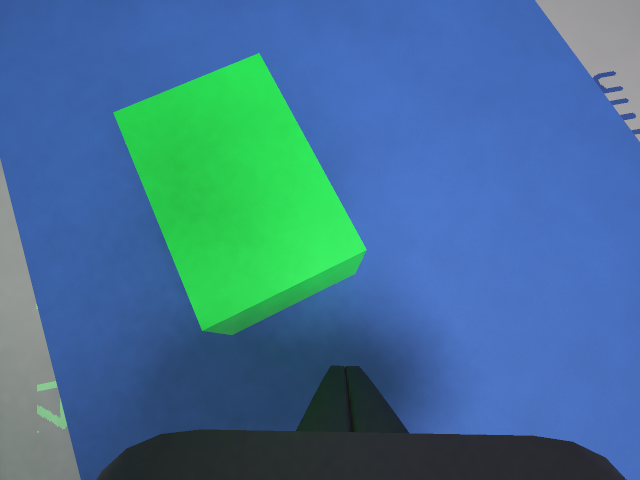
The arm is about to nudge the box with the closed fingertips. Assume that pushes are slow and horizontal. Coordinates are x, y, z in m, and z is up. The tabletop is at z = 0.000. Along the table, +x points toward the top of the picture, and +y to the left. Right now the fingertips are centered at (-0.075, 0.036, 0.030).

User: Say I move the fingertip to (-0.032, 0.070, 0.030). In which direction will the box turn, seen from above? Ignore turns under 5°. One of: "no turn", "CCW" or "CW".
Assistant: CW

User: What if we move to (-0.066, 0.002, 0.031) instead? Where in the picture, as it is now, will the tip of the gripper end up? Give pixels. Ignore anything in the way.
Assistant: (449, 342)

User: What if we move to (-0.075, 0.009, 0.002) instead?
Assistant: (409, 366)
